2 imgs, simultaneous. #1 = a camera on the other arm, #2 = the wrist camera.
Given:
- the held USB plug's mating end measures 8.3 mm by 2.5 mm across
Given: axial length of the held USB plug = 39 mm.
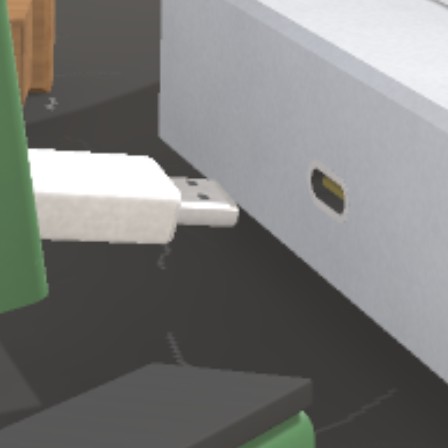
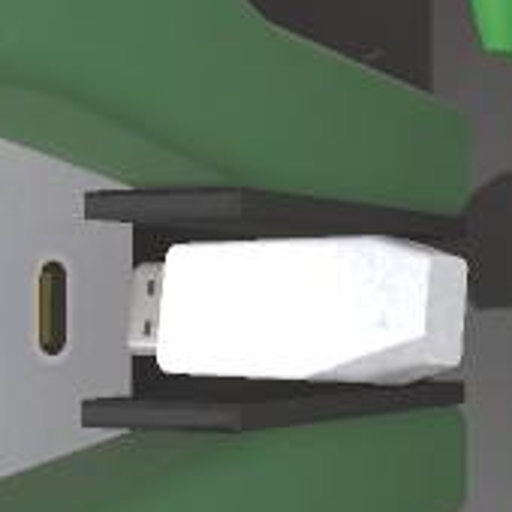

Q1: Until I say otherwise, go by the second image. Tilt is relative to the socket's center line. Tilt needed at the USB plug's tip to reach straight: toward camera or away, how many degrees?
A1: Toward, 9.7°
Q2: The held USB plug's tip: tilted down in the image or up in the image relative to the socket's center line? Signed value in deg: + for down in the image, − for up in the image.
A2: 0.0
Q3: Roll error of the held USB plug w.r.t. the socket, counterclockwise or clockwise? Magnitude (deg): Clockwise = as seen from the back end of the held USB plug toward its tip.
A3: clockwise, 5.4°
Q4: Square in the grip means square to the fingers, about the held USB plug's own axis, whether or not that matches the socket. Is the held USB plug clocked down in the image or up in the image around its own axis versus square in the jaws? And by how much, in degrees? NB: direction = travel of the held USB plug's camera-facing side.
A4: up, 5.4°
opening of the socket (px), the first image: x=328, y=191
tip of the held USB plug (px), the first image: x=225, y=203
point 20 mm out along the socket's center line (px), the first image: x=145, y=213
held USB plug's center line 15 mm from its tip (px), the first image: x=85, y=195
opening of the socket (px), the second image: x=52, y=308
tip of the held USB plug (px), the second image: x=139, y=309
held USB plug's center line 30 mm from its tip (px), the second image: x=362, y=310
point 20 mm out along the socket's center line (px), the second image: x=209, y=308
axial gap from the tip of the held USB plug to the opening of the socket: 11.5 mm
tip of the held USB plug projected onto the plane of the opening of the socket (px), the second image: x=52, y=309
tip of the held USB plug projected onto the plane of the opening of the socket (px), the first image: x=327, y=190
